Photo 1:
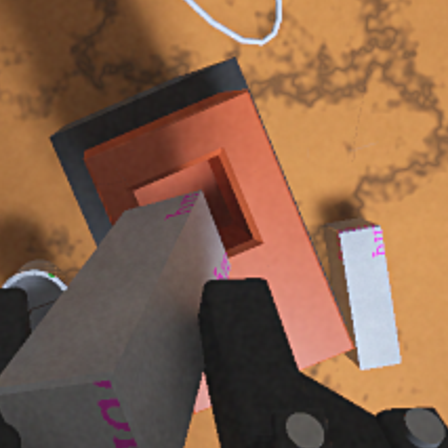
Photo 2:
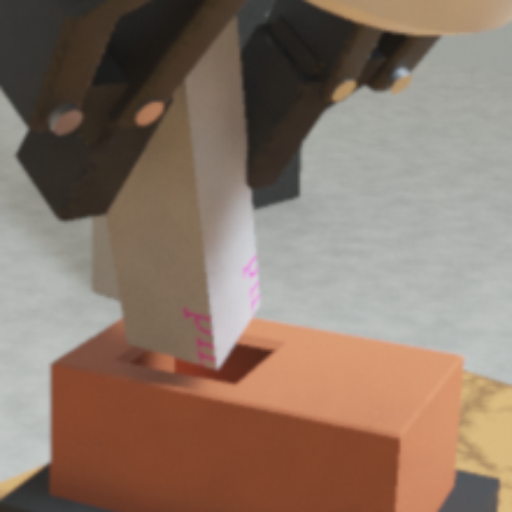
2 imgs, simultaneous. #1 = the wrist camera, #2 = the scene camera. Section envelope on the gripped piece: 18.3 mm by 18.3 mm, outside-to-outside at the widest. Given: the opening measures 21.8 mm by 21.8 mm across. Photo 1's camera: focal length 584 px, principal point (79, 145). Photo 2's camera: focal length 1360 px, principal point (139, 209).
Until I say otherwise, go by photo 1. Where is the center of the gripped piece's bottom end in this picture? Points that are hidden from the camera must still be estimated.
(177, 236)

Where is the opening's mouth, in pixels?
(194, 216)

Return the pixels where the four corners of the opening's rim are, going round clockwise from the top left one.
(133, 192), (220, 155), (255, 240), (170, 276)

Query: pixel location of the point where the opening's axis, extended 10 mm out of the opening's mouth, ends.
(203, 224)

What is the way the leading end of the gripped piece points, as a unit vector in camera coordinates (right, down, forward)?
[0.35, -0.27, 0.90]

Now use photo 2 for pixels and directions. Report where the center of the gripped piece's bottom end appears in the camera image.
(194, 326)

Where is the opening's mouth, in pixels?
(202, 350)

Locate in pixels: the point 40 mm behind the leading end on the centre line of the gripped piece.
(172, 150)

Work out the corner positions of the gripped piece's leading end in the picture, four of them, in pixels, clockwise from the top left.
(174, 287), (255, 308), (215, 368), (132, 344)

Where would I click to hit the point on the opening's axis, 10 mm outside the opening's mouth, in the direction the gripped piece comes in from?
(203, 301)

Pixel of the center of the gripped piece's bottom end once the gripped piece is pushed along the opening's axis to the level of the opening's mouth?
(193, 362)

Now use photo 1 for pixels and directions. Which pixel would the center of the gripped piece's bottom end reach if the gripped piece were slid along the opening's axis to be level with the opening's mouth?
(172, 230)

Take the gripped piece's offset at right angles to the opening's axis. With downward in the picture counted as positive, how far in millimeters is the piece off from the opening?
+3.3 mm

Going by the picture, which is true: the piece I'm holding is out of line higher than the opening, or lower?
lower

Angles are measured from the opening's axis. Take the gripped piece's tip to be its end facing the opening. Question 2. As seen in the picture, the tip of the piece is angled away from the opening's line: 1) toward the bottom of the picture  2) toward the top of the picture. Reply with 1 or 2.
2

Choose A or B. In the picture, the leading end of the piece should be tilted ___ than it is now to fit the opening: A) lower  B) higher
A

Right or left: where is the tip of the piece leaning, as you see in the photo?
right

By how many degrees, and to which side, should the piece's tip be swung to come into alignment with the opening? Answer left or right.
20 degrees, left

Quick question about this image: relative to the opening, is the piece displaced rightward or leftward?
It's displaced leftward.

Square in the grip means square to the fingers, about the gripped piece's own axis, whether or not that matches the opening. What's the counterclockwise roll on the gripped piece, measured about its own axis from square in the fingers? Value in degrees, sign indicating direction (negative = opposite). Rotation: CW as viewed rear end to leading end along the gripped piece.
22

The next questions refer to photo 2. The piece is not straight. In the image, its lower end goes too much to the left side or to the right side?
right
